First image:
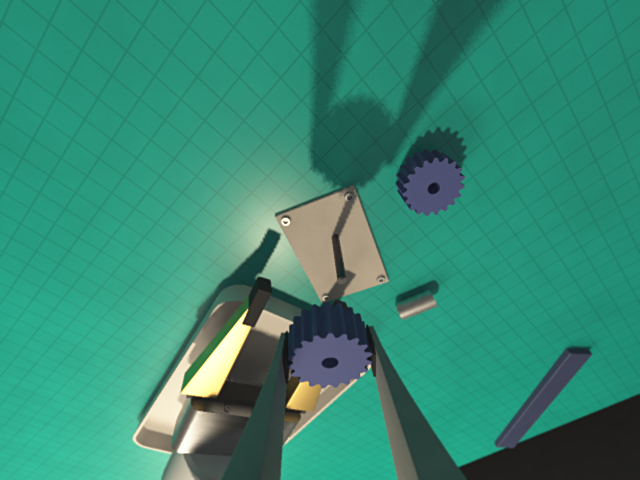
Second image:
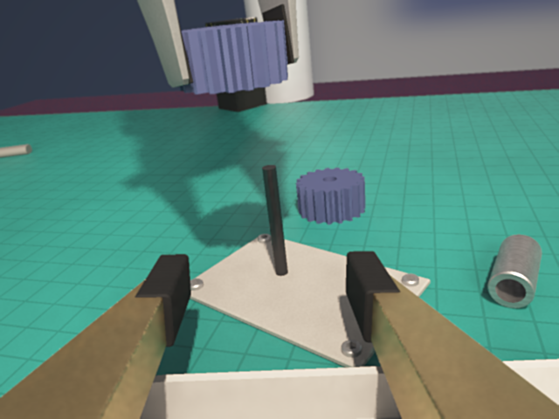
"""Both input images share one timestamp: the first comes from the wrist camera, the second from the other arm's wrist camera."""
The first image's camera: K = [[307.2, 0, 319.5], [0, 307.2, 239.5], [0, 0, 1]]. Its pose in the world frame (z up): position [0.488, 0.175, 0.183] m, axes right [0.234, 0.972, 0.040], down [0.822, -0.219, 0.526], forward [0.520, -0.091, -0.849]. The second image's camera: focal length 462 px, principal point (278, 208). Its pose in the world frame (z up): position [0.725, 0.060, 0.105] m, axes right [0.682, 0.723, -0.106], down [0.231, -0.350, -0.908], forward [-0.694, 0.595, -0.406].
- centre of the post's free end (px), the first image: (342, 280)
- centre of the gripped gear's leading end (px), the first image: (326, 330)
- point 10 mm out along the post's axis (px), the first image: (343, 292)
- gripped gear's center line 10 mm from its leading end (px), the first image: (328, 347)
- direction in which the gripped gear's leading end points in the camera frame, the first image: [-0.05, -0.53, 0.85]
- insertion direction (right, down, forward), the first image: [-0.04, -0.53, 0.85]
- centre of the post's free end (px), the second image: (269, 167)
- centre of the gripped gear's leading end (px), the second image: (234, 83)
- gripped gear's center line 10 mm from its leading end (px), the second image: (230, 51)
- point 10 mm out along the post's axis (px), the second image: (265, 141)
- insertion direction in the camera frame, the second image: [0.11, 0.91, 0.41]
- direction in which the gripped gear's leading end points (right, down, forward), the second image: [0.09, 0.91, 0.40]
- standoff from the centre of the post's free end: 33.0 mm
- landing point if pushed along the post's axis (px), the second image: (247, 176)
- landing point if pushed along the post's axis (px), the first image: (323, 284)
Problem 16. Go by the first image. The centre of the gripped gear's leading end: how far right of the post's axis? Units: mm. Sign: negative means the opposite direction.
-10.6
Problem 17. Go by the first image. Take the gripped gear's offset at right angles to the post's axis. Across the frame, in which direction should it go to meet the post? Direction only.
right
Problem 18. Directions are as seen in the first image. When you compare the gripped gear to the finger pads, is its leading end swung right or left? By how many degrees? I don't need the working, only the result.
1 deg left
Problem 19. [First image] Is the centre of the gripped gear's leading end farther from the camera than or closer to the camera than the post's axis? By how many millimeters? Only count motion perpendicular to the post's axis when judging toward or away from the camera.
1.7 mm farther
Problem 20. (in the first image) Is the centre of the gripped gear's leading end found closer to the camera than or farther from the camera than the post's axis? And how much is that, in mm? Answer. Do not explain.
1.7 mm farther
